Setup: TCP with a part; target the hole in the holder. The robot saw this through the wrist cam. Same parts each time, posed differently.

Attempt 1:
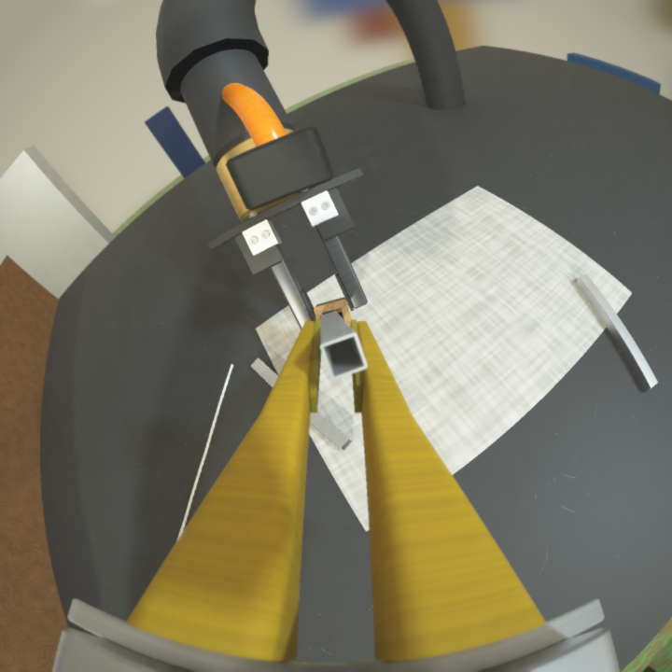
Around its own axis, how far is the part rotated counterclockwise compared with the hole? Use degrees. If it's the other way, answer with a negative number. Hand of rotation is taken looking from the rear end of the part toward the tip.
4
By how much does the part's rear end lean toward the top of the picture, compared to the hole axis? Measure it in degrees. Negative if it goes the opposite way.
3
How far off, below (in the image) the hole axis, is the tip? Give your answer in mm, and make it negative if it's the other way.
0.6
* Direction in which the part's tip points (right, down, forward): [-0.05, -0.13, 0.99]

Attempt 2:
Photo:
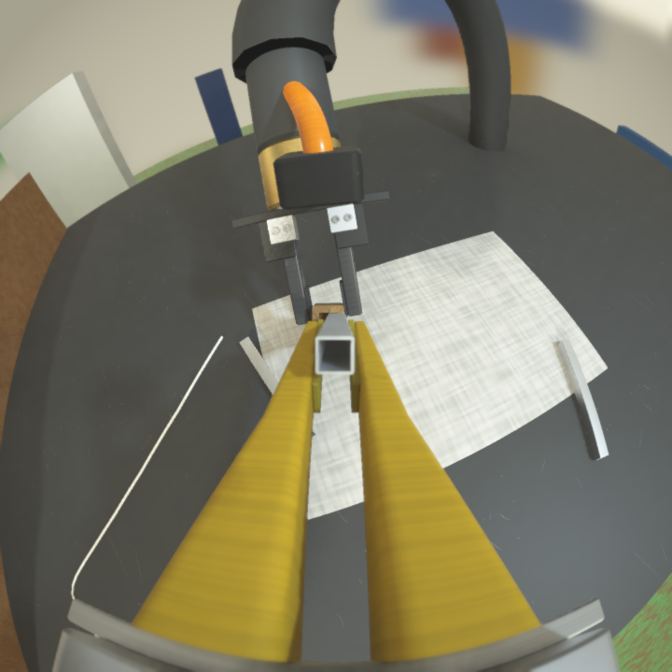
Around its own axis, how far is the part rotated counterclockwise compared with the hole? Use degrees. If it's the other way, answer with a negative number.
0
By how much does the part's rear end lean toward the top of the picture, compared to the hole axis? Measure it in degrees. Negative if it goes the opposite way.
3
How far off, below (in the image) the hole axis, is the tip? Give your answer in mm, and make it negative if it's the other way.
-2.3
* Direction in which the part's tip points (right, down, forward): [0.01, -0.13, 0.99]

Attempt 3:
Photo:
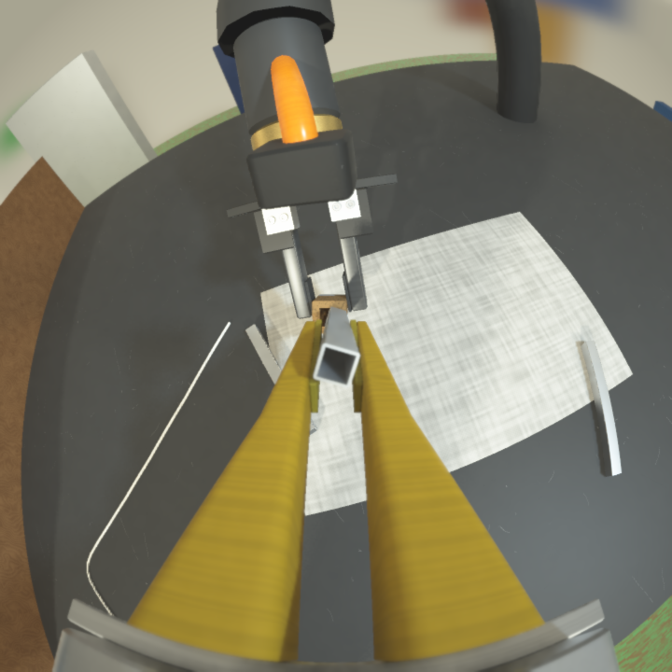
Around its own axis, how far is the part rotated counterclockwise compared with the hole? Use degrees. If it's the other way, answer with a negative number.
-17
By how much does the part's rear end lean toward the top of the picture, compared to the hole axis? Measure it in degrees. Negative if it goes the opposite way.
6
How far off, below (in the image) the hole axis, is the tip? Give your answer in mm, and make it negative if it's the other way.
-1.6
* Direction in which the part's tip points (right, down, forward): [0.00, -0.18, 0.98]

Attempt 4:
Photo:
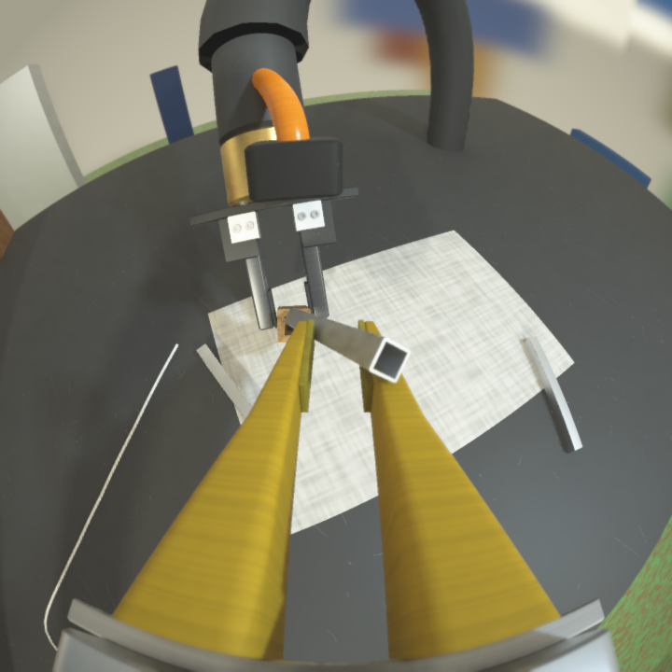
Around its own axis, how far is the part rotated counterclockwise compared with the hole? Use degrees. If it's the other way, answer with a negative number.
-28
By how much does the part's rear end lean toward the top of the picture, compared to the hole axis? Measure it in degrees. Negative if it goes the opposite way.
0
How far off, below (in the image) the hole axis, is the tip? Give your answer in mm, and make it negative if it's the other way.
-5.3
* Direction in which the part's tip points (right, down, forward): [-0.37, -0.16, 0.92]

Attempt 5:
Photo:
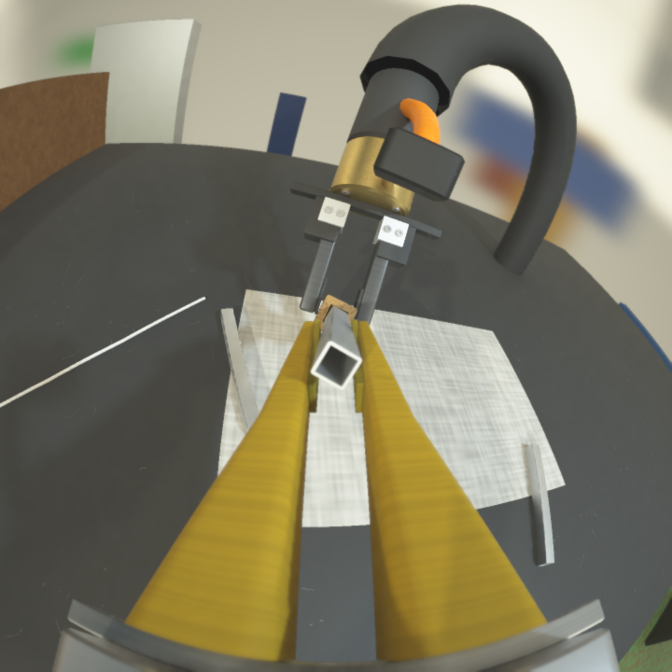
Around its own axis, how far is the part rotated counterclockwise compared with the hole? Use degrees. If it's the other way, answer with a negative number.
-4
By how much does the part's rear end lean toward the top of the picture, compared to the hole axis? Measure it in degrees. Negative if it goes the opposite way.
-12
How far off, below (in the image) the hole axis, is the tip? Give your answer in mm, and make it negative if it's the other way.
-0.1
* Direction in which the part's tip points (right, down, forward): [0.00, -0.18, 0.98]
